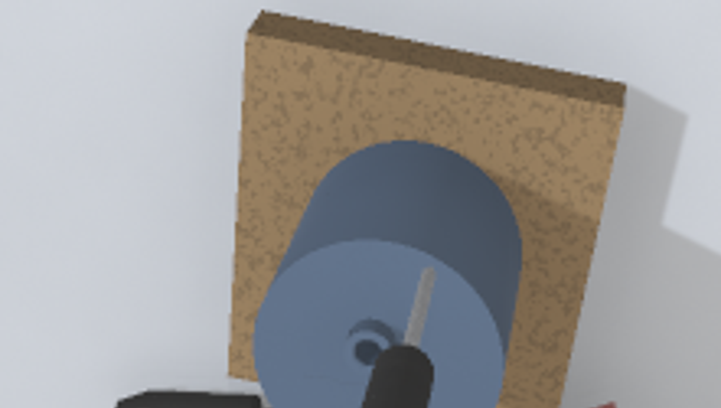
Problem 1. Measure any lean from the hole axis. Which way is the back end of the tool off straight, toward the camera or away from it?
Toward the camera, by 5°.
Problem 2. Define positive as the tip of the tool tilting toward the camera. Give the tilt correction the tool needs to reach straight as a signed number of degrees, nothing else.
5
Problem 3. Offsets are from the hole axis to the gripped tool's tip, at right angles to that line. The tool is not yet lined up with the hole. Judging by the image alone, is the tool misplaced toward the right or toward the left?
Toward the right
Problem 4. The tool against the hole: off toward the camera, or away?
toward the camera
